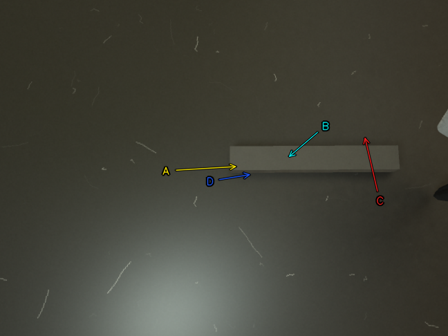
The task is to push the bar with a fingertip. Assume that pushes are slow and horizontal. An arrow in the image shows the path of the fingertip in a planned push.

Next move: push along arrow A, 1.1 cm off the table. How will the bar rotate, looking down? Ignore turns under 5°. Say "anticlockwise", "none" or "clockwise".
none
